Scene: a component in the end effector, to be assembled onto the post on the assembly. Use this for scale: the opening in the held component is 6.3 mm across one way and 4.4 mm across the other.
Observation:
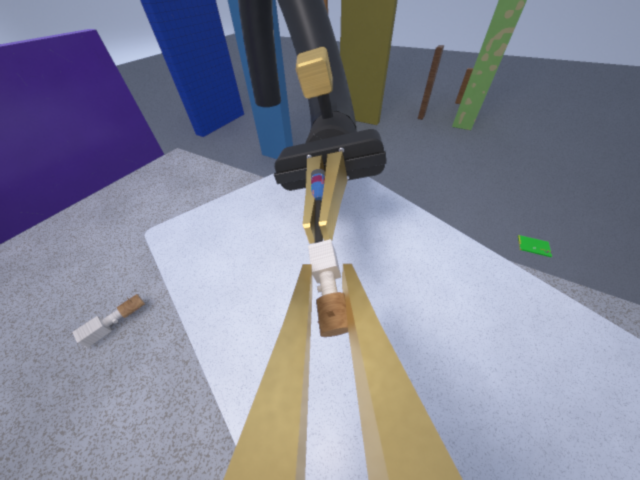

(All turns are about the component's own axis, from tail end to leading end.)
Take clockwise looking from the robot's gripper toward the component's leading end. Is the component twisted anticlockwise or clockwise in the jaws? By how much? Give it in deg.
Anticlockwise, 15.0 degrees
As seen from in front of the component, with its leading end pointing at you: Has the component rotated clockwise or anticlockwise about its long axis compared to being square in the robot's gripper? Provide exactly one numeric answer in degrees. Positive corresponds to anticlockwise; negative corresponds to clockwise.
-15.0
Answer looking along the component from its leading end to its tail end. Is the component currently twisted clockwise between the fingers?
Yes
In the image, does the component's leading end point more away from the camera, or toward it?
Away
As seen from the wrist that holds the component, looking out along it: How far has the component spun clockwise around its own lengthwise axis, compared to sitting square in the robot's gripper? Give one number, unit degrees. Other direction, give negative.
-15.0
